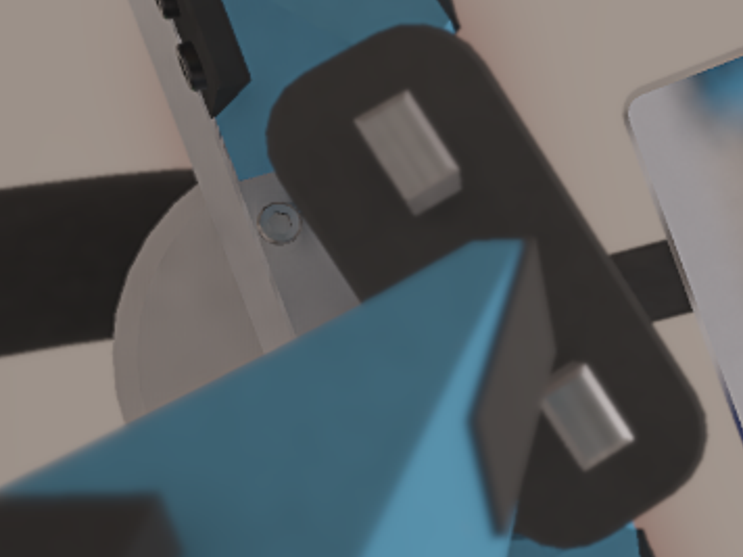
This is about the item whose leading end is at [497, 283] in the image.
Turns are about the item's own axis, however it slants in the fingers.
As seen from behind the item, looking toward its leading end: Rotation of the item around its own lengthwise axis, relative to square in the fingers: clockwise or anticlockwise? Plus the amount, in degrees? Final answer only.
13° clockwise
